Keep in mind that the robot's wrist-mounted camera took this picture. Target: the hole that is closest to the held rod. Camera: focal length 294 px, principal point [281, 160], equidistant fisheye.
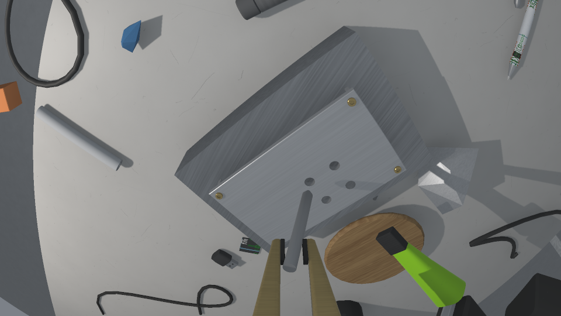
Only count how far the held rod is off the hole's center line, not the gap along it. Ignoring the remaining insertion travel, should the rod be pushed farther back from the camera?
Yes.

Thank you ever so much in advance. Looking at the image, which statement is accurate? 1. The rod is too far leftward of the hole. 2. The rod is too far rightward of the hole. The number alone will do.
1

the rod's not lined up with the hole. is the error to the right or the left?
to the left

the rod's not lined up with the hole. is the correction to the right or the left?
to the right

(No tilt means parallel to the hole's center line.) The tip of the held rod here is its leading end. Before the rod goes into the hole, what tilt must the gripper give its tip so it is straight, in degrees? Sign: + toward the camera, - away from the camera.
+3°

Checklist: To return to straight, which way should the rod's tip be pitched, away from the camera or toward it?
The tip should be pitched 3° toward the camera.

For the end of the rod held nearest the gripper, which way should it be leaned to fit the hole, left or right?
right

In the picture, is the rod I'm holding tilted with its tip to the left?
No
